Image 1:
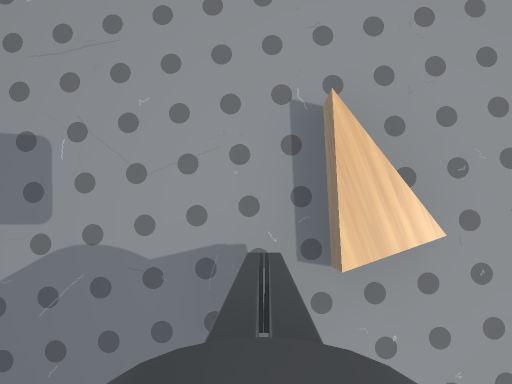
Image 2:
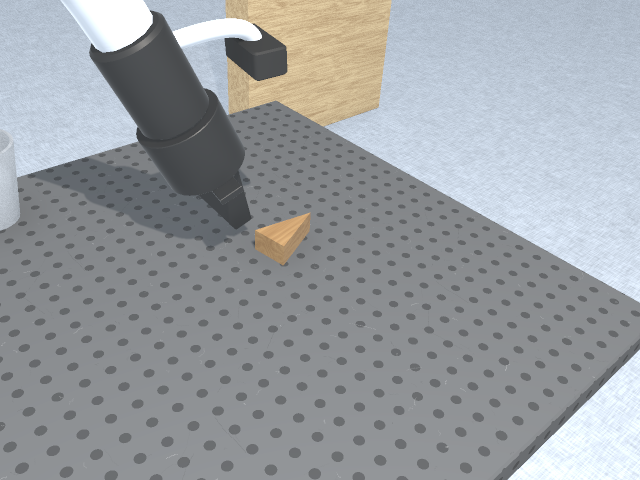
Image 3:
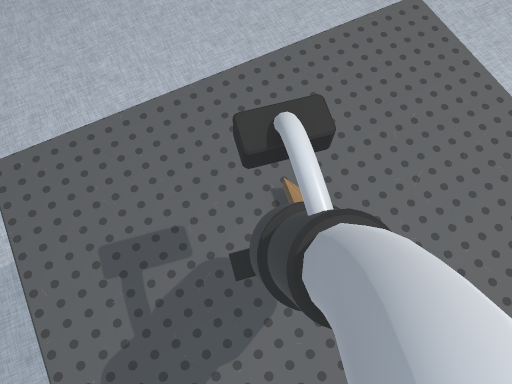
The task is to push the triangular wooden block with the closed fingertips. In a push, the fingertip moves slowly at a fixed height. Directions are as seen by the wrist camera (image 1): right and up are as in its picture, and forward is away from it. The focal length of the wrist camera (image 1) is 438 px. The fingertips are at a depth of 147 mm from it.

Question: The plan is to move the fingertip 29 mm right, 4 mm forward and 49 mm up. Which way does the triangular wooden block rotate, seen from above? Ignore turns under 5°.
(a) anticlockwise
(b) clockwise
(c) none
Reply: b
